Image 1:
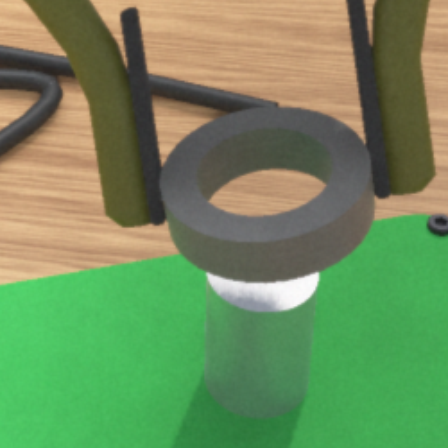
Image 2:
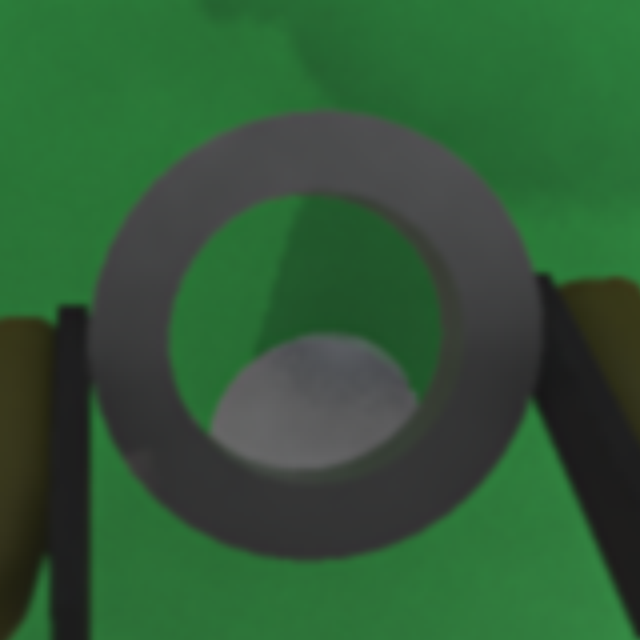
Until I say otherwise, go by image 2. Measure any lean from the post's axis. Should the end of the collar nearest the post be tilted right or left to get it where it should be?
right
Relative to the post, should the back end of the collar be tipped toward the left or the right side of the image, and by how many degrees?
Toward the left side, 9.1 degrees
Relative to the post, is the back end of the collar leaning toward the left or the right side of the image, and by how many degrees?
Toward the right side, 9.1 degrees
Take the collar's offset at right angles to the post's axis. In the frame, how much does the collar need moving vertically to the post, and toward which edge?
9.5 mm, toward the bottom edge
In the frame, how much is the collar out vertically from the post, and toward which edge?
9.5 mm, toward the top edge
